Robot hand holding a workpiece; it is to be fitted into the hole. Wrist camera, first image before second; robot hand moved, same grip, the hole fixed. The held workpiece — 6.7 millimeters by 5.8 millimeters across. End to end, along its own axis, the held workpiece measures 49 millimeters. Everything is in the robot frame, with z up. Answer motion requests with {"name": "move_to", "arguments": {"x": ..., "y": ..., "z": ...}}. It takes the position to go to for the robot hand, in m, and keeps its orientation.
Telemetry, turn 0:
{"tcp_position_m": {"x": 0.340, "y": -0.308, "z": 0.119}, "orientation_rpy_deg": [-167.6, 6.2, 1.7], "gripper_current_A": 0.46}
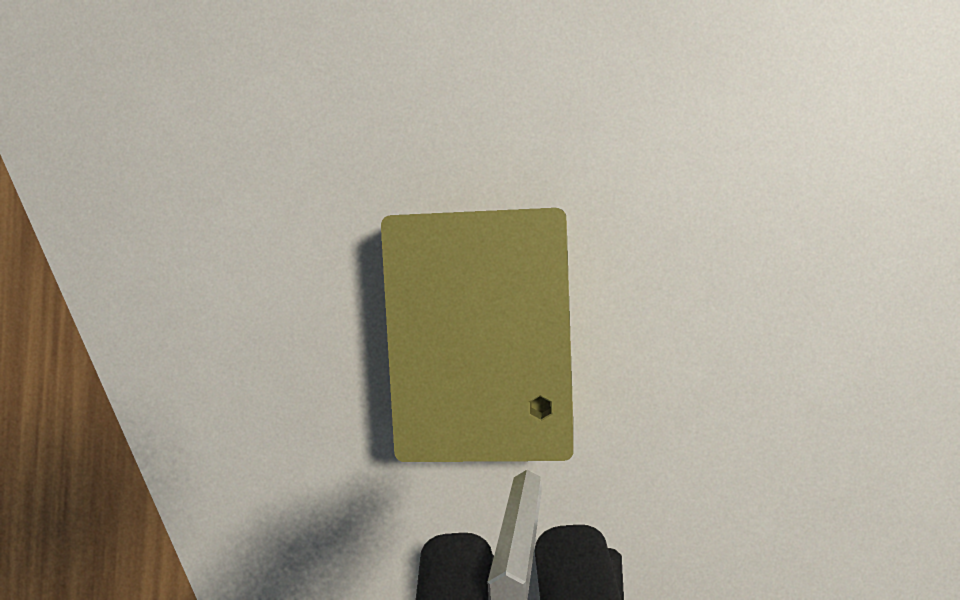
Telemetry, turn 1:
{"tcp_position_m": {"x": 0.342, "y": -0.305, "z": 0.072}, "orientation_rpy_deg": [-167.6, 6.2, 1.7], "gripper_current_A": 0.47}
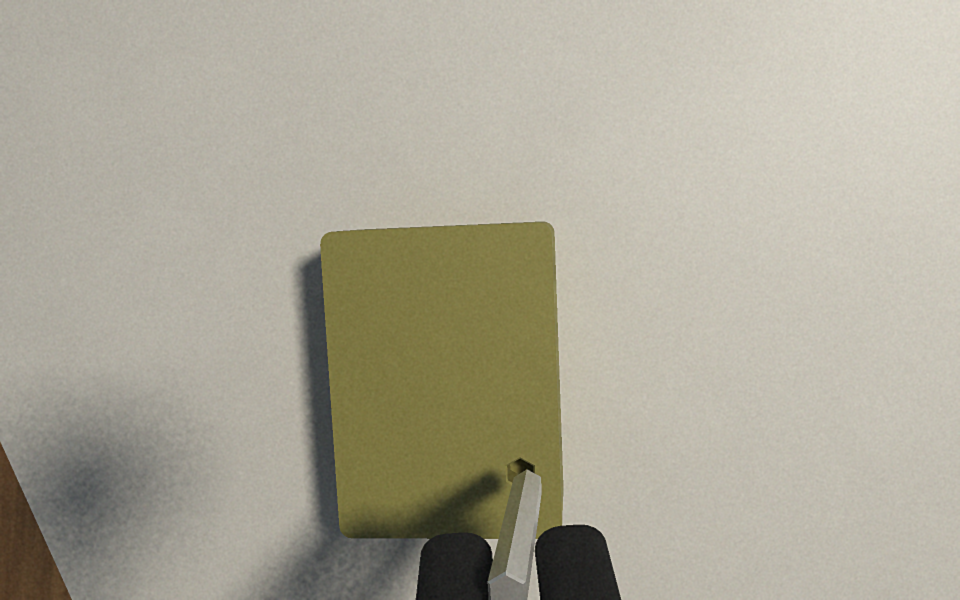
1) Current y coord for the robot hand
-0.305

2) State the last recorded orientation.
[-167.6, 6.2, 1.7]

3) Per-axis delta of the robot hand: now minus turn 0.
{"x": 0.002, "y": 0.003, "z": -0.047}
